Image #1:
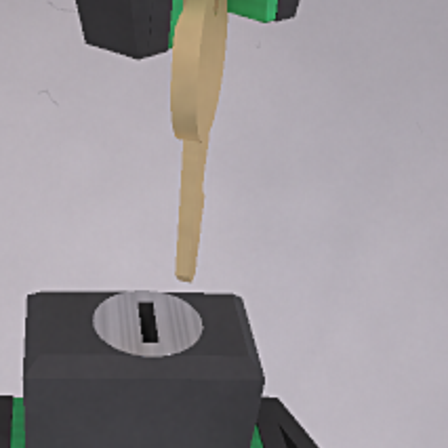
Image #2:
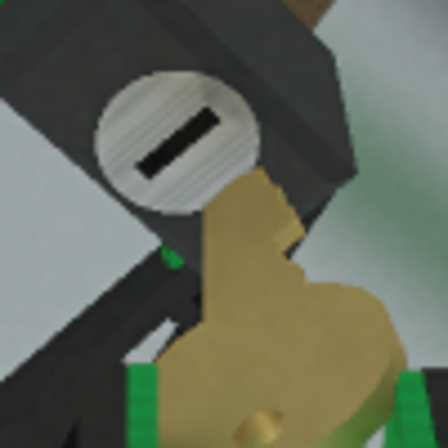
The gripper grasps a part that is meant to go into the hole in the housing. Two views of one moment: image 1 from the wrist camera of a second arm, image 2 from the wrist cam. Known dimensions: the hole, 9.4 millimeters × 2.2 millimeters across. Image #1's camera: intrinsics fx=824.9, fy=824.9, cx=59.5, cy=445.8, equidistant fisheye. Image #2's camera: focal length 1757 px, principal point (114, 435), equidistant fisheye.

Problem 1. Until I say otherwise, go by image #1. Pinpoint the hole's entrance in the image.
(147, 321)
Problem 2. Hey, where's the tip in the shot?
(187, 276)
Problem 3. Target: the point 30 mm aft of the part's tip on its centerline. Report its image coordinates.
(200, 69)
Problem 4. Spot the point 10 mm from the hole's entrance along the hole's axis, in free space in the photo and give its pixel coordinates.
(153, 260)
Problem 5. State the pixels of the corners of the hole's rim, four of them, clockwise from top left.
(137, 301), (153, 302), (159, 343), (142, 343)
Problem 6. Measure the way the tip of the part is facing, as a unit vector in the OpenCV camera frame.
[0.03, 0.70, 0.71]
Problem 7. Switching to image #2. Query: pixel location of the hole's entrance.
(177, 143)
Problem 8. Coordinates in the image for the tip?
(252, 180)
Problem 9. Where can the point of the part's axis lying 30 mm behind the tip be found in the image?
(263, 372)
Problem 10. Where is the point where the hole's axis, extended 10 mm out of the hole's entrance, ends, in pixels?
(179, 198)
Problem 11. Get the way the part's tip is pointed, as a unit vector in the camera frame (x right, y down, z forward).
[0.04, -0.61, 0.80]
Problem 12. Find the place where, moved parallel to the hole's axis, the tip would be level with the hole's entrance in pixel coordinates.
(250, 154)
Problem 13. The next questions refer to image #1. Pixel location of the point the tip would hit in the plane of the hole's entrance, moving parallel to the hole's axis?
(183, 305)
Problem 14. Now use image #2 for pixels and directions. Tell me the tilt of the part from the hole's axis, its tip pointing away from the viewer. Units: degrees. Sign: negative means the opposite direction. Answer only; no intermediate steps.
1
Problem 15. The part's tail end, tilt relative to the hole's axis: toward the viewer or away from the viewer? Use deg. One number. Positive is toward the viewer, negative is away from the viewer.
1
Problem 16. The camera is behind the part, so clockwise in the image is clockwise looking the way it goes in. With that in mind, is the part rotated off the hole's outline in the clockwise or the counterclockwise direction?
It's rotated off in the clockwise direction.
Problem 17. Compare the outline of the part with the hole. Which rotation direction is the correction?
Counterclockwise
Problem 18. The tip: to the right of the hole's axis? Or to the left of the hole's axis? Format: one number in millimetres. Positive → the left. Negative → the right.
-7
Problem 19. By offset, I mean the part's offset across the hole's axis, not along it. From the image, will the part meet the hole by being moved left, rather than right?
Yes
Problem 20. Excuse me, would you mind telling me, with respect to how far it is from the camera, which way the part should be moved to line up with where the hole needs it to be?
Nearer the camera
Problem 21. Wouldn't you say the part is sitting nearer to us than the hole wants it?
No
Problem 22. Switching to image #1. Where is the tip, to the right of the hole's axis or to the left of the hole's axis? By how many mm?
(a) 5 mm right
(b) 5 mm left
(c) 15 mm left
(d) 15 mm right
a
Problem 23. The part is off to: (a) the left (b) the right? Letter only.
b
